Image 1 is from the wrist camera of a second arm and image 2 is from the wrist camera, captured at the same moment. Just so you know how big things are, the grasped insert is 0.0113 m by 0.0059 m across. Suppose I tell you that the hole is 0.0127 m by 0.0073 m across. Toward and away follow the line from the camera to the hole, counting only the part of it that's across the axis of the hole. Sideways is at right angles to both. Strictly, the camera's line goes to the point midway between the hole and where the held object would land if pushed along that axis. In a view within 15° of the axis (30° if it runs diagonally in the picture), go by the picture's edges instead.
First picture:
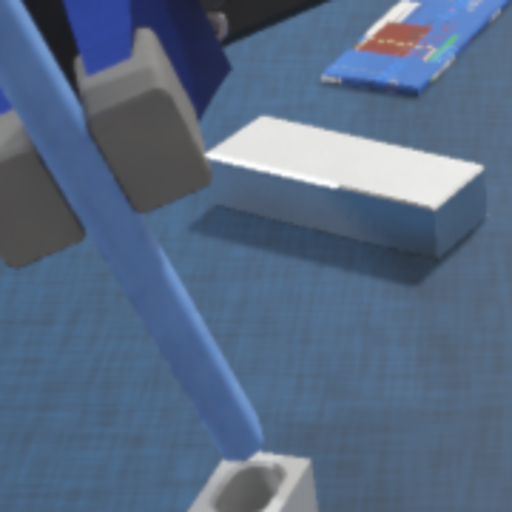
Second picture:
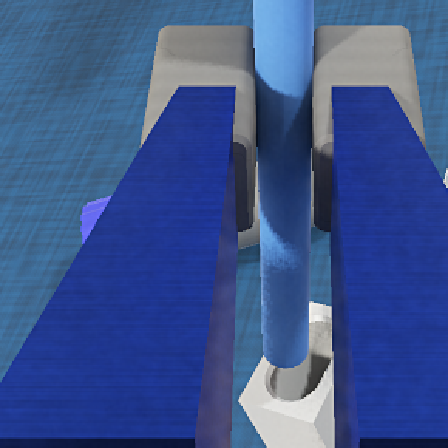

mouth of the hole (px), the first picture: (248, 488)
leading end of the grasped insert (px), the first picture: (242, 439)
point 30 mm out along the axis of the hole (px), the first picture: (215, 287)
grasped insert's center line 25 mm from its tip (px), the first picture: (152, 286)
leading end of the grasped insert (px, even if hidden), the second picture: (285, 335)
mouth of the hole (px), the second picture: (303, 357)
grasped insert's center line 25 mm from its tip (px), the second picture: (284, 199)
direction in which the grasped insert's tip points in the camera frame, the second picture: [0.00, 0.79, 0.62]
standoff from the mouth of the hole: 7 mm
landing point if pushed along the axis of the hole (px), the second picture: (301, 365)
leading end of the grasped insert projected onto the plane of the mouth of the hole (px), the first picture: (249, 483)
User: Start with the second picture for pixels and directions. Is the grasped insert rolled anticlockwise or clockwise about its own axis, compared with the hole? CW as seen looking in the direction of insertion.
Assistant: anticlockwise
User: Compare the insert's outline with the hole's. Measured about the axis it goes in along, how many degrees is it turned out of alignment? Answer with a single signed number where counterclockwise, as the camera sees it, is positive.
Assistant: +28.3 degrees
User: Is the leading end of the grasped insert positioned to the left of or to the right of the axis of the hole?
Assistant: left
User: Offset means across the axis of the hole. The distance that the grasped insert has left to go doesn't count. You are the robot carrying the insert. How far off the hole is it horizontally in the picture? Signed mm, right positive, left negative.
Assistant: -1 mm
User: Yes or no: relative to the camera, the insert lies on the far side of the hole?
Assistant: No
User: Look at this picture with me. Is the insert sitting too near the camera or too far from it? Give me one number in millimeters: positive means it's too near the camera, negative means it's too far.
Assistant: +1 mm
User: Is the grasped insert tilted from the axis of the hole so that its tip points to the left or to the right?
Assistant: left
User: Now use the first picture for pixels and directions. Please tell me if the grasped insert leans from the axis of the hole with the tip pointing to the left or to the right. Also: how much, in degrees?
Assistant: 18.0° right
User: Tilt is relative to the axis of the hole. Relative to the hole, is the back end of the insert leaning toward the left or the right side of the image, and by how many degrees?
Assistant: Toward the left side, 18.0 degrees
